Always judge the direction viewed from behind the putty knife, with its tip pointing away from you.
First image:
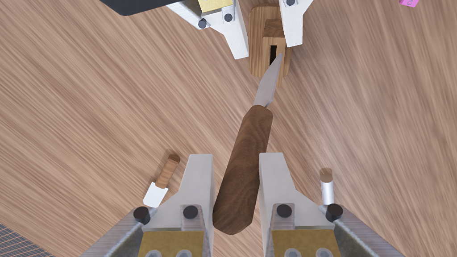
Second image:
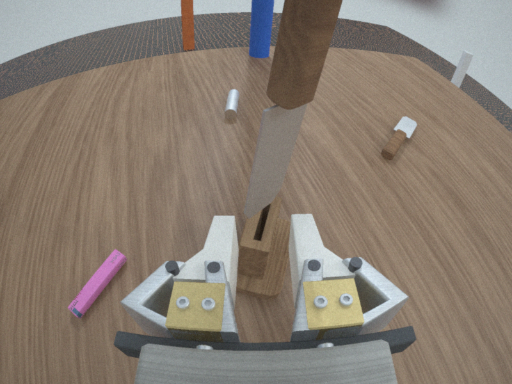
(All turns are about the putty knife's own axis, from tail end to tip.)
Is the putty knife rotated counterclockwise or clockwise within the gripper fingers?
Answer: clockwise
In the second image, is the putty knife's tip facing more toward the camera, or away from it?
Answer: away
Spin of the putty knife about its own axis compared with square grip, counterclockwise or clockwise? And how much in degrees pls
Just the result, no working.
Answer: 30 deg clockwise
